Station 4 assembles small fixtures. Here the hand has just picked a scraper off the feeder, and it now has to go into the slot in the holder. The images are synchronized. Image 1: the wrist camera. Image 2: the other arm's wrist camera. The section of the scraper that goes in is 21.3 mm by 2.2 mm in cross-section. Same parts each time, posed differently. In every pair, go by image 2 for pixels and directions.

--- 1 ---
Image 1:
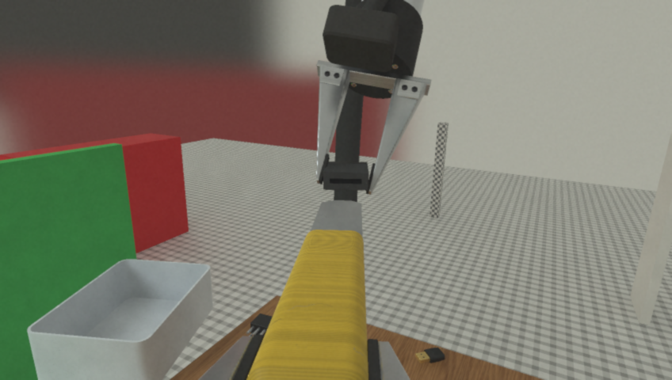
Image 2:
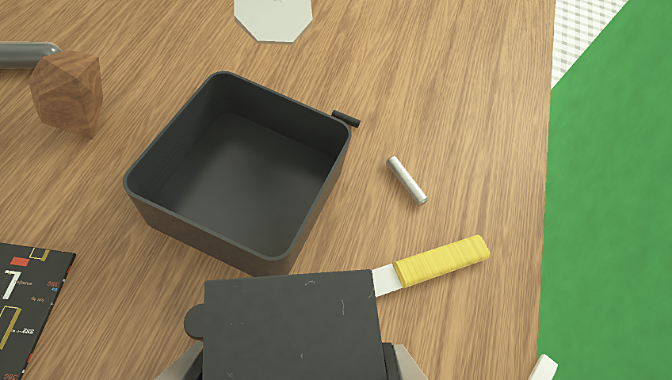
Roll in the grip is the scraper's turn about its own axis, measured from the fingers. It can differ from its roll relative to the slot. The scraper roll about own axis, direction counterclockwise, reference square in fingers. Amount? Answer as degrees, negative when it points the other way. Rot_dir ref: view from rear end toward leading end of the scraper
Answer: 0.0
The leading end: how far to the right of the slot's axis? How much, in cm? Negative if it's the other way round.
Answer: 0.0
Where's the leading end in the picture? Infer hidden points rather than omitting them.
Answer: (275,42)
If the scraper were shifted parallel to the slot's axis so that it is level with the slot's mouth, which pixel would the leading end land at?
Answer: (289,280)
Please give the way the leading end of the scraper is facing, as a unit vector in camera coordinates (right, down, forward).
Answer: [0.10, 0.92, -0.39]
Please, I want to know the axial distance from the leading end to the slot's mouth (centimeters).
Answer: 6.4 cm

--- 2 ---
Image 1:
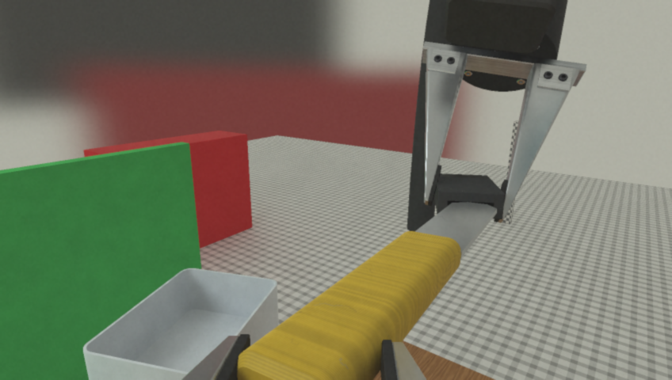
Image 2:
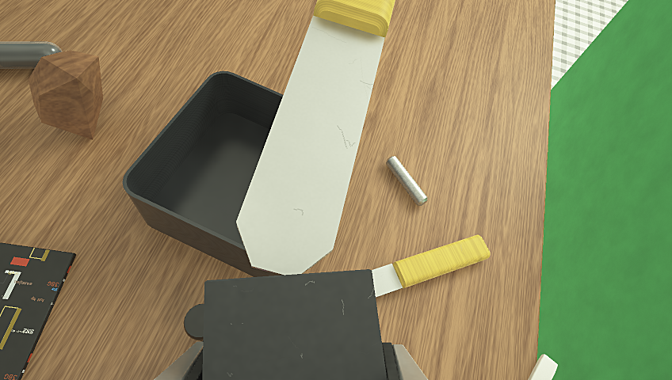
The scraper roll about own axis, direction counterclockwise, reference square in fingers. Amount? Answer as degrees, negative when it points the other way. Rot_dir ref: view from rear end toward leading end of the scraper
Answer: 0.5
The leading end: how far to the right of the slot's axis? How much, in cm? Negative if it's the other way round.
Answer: -0.3
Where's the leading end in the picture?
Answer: (273,272)
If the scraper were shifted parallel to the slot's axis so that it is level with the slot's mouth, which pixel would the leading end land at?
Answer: (274,281)
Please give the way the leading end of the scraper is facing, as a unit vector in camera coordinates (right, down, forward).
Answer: [-0.22, 0.86, -0.45]
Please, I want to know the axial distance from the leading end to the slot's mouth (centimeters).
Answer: 0.2 cm

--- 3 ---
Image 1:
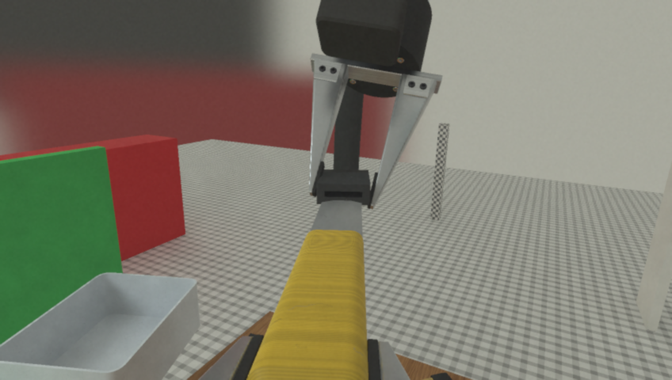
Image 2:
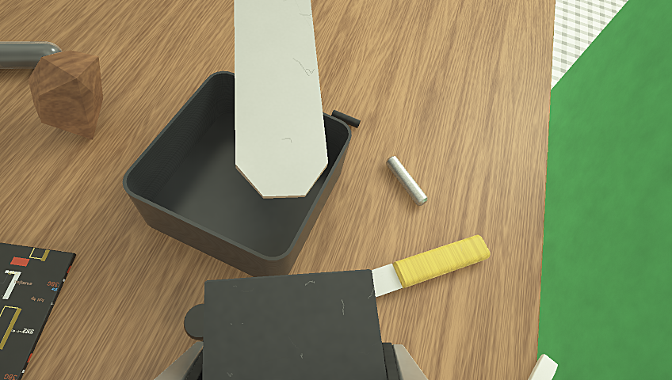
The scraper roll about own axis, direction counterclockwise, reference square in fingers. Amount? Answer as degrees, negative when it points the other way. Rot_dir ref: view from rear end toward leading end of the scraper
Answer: 0.0
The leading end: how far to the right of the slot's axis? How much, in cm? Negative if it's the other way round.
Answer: 0.0
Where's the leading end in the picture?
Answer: (284,196)
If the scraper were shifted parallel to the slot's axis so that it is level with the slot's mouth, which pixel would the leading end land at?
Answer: (289,280)
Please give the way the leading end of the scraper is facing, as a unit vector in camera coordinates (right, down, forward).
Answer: [0.10, 0.91, -0.39]
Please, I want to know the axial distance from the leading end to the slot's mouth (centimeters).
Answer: 1.9 cm

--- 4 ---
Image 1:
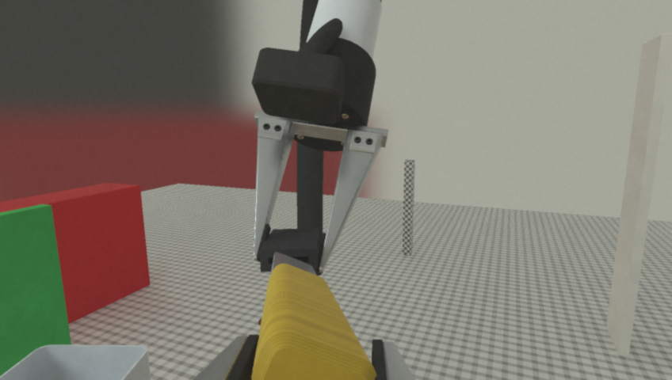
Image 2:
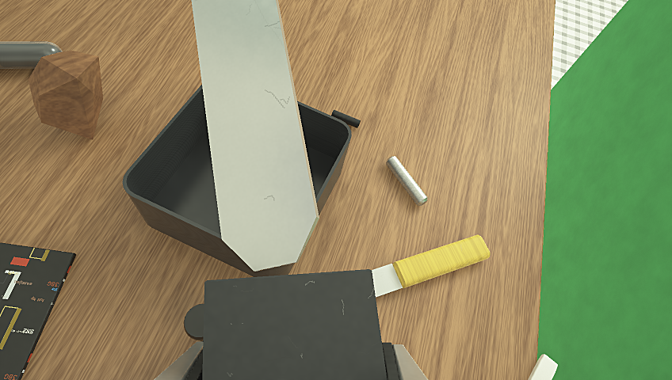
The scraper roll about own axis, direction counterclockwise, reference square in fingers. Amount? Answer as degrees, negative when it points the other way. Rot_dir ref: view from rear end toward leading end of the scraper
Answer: -21.0
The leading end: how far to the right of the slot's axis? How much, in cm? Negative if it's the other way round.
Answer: -0.3
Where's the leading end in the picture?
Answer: (276,266)
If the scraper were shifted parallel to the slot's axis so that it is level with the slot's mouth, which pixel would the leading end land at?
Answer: (276,280)
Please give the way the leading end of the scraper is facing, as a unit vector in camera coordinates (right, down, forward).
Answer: [0.19, 0.95, -0.24]
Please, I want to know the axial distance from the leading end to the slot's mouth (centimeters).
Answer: 0.3 cm

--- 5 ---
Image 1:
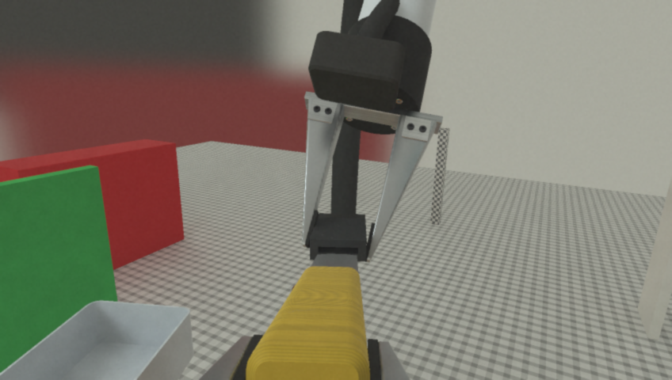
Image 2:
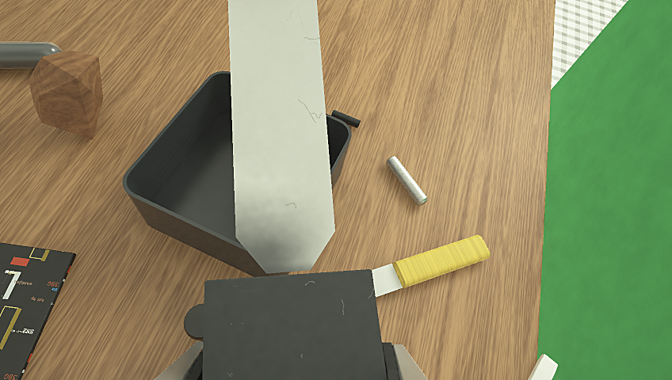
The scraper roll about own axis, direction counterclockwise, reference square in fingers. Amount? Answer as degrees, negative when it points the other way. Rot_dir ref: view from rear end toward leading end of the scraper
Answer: 0.1
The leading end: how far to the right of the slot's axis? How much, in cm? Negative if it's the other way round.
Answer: 0.0
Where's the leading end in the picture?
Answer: (288,271)
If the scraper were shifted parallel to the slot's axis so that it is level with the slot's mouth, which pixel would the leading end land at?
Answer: (289,282)
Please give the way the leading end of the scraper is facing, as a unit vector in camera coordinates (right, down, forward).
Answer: [0.08, 0.98, -0.19]
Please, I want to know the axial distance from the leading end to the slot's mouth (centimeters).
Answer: 0.2 cm

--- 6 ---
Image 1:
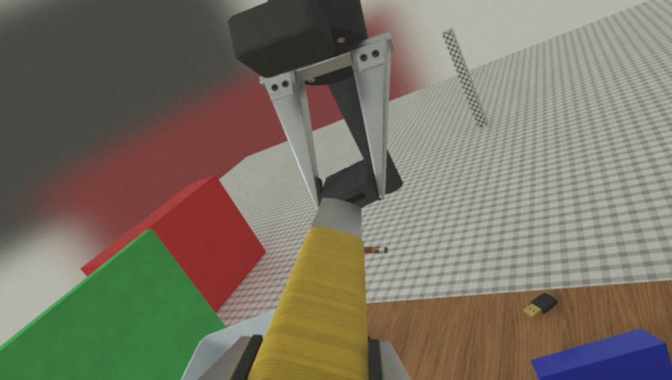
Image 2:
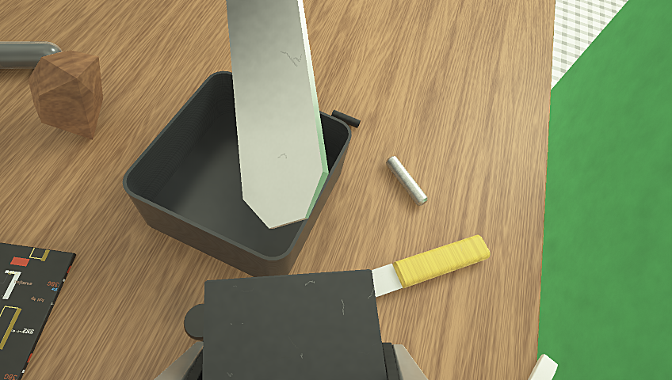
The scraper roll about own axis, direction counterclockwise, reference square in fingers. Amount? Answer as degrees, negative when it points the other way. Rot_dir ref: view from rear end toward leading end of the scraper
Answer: -13.7
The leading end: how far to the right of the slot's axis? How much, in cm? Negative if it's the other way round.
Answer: 0.0
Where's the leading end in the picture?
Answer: (288,223)
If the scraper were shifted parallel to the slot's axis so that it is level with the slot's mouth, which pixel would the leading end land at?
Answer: (291,275)
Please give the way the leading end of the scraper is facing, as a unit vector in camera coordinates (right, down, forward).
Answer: [0.15, 0.95, -0.28]
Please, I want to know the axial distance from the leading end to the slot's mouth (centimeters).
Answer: 1.1 cm
